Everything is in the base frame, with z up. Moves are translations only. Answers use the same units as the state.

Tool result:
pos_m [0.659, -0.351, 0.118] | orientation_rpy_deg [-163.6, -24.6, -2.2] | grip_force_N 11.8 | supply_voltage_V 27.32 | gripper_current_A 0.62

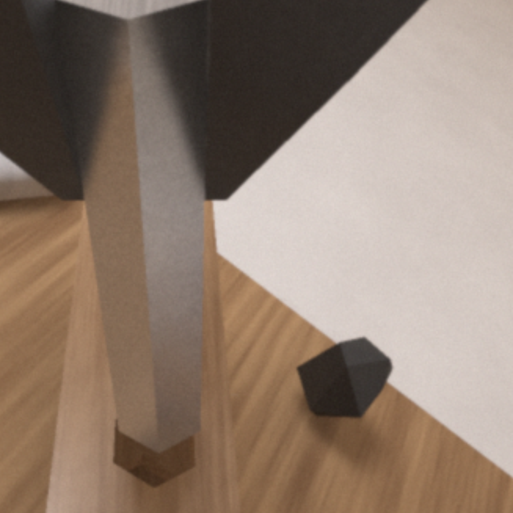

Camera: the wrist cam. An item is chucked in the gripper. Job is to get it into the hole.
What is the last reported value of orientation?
[-163.6, -24.6, -2.2]
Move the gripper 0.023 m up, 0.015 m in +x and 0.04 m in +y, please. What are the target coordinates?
[0.674, -0.311, 0.141]
